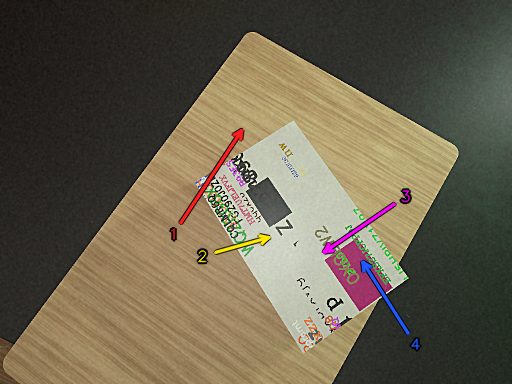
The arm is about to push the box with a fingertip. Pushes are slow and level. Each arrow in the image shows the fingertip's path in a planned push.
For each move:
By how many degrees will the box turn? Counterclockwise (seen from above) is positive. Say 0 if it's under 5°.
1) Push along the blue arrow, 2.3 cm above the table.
10
